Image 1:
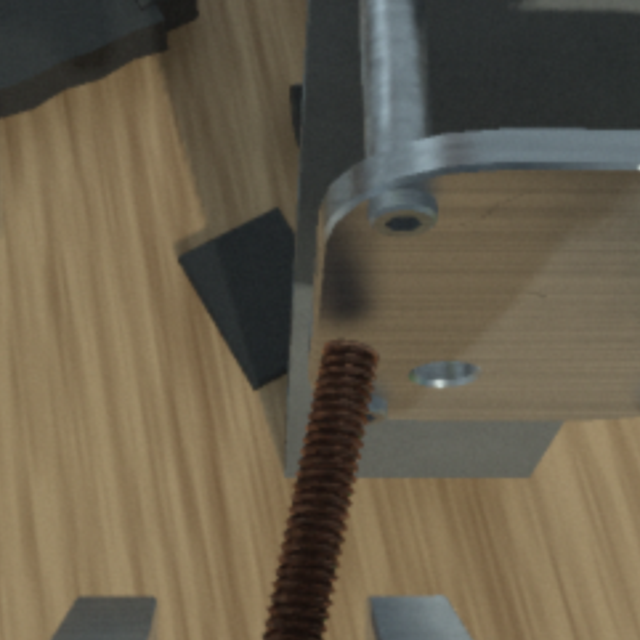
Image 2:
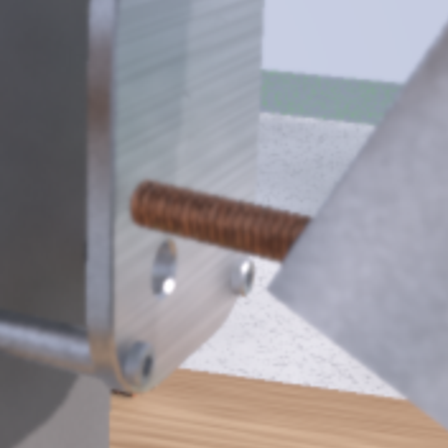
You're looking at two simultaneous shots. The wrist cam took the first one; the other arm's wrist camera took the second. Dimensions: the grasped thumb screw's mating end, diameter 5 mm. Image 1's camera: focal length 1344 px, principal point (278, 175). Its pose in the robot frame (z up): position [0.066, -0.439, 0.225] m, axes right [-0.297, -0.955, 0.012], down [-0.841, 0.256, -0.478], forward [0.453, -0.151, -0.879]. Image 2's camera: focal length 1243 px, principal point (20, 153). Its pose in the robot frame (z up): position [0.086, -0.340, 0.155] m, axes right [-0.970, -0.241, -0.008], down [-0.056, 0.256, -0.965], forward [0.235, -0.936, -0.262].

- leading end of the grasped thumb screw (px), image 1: (351, 350)
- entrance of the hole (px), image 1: (445, 374)
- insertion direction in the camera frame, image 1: [0.00, -0.88, 0.48]
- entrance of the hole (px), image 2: (164, 269)
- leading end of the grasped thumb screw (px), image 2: (143, 202)
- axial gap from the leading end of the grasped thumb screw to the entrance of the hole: 2 mm
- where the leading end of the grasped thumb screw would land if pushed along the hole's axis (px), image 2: (128, 200)
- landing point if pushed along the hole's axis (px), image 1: (351, 332)
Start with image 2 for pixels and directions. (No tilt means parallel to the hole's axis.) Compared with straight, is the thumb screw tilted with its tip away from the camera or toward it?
It's tilted with its tip away from the camera.
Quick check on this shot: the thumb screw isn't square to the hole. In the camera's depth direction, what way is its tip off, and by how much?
Away from the camera, 12°
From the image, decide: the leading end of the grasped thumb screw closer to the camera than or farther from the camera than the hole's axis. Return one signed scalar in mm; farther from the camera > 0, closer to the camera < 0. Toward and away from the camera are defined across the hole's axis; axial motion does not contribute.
-12
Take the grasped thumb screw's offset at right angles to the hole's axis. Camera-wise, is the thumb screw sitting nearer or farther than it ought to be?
nearer
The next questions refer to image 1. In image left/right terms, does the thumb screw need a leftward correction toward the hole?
No
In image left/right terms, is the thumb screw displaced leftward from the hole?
Yes
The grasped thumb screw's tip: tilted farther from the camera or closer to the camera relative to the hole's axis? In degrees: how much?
2° farther
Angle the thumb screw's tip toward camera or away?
toward
